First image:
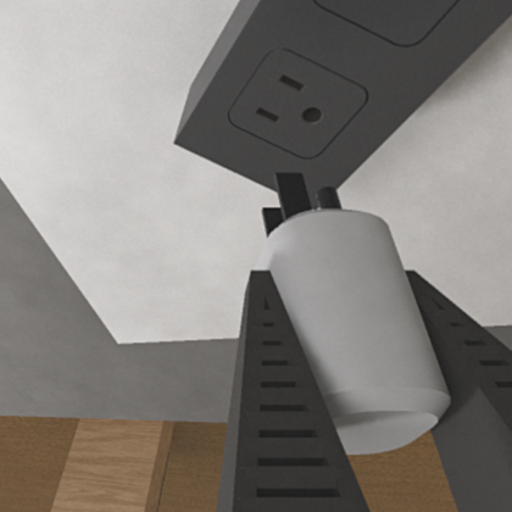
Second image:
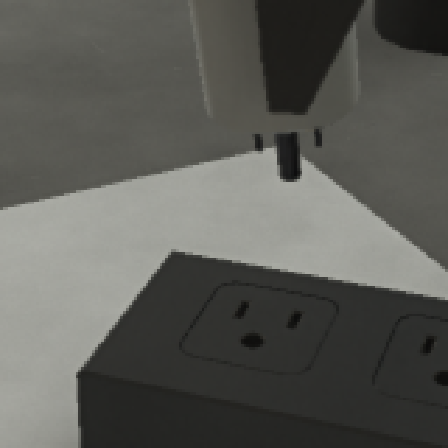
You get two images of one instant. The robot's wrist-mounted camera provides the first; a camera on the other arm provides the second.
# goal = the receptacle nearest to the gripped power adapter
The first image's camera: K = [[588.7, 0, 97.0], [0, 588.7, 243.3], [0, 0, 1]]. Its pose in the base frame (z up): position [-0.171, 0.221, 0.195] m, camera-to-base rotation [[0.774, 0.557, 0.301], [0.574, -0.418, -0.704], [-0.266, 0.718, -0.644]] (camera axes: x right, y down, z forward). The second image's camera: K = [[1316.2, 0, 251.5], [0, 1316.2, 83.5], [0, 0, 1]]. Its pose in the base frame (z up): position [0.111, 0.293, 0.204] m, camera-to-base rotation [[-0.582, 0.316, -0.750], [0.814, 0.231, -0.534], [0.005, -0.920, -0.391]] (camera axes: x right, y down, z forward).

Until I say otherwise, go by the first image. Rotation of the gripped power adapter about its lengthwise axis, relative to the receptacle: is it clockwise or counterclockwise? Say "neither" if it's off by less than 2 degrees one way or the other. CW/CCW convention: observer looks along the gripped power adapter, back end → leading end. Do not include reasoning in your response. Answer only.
Counterclockwise
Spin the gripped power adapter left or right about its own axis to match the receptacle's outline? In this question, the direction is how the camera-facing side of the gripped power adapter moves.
Right
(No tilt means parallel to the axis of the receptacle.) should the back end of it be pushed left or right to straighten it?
left
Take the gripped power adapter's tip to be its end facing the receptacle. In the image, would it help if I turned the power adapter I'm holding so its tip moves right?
Yes
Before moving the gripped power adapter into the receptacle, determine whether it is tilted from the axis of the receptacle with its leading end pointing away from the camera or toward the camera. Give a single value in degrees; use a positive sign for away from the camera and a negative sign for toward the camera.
-9.4
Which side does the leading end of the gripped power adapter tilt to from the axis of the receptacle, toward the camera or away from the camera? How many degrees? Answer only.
9.4 degrees toward
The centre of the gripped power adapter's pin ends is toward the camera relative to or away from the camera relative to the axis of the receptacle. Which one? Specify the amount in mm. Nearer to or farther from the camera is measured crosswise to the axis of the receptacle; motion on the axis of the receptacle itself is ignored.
5.2 mm toward
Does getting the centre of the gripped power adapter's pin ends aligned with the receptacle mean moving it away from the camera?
Yes
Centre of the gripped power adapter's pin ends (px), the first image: (301, 191)
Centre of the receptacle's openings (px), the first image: (294, 107)
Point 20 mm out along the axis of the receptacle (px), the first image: (291, 148)
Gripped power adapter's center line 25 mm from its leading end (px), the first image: (324, 279)
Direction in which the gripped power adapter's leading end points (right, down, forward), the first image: [0.00, -0.81, 0.58]
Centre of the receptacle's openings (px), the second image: (260, 326)
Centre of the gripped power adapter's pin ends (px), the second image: (289, 157)
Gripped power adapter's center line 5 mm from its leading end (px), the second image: (287, 139)
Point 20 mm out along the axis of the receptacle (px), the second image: (261, 248)
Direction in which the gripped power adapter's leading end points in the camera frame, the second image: [0.10, 0.78, 0.62]
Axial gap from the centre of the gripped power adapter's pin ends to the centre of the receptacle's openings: 43.6 mm
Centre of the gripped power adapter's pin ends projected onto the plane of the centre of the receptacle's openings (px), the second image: (286, 331)
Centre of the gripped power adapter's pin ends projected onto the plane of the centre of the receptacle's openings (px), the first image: (308, 92)
